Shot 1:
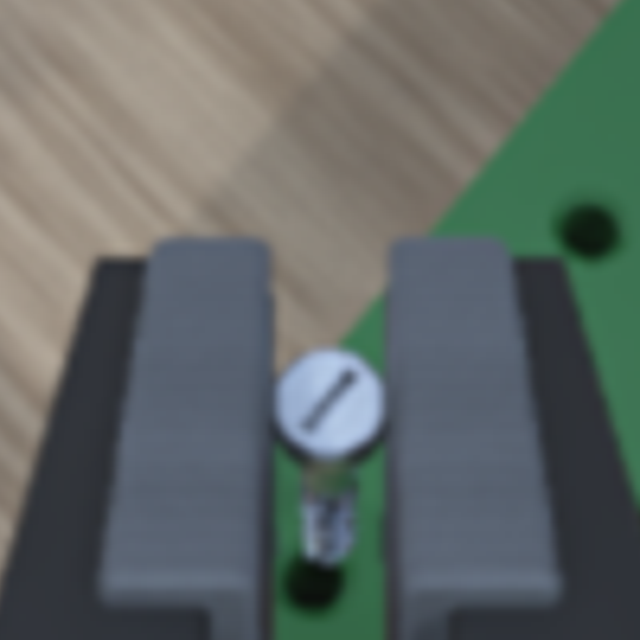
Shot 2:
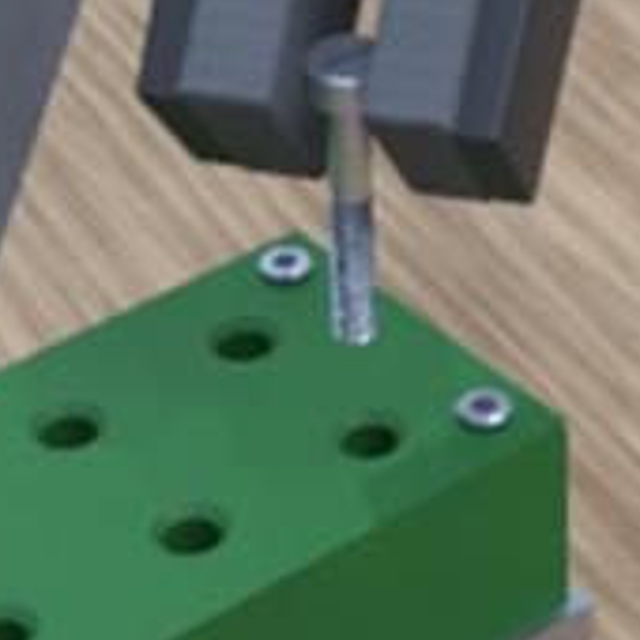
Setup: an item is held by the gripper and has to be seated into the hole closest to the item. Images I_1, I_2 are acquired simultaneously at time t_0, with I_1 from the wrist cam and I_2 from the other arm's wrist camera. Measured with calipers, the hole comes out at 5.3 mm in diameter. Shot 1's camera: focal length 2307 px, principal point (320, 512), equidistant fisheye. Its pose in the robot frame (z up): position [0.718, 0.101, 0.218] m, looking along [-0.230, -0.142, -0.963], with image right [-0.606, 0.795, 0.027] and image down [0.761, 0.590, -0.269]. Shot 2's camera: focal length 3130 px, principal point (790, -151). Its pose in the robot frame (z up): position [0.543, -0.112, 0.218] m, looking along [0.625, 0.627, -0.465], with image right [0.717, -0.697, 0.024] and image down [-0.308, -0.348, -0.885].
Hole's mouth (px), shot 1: (314, 577)
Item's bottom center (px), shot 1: (329, 535)
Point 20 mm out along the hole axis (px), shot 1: (321, 511)
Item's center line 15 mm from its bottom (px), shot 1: (329, 473)
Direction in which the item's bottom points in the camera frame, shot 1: [0.00, 0.30, 0.95]
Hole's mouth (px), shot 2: (369, 434)
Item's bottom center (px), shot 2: (354, 330)
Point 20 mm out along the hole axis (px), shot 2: (361, 255)
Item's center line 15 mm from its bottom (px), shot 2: (351, 195)
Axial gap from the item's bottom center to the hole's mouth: 12.0 mm
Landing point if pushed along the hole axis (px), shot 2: (359, 435)
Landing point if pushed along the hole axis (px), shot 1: (324, 573)

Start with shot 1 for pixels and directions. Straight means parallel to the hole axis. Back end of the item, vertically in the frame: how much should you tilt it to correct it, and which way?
2°, down
